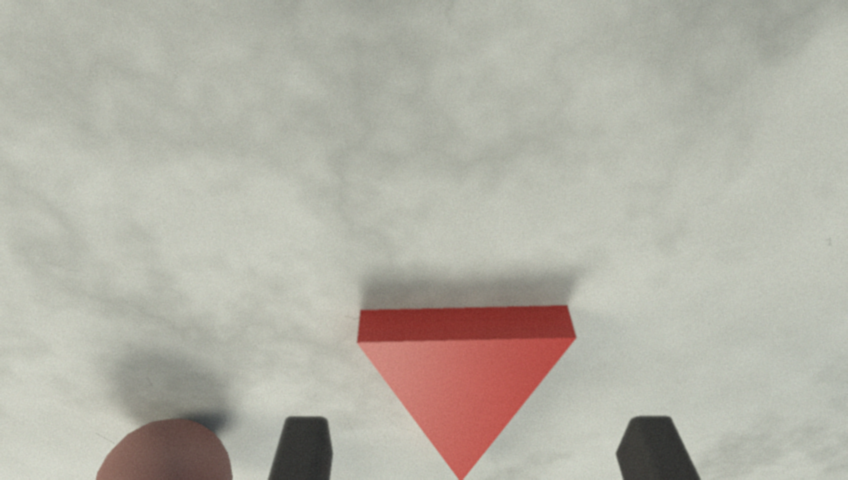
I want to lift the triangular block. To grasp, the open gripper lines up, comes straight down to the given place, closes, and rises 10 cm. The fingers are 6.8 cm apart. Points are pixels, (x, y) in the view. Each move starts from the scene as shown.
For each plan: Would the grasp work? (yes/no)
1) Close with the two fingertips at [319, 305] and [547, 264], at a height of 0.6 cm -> no
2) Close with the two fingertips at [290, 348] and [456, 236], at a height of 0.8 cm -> no
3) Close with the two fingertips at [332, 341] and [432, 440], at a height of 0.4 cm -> no
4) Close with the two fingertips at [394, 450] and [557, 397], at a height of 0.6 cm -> yes
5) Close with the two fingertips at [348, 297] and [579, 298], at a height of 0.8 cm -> no
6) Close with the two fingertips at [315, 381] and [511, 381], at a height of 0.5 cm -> no
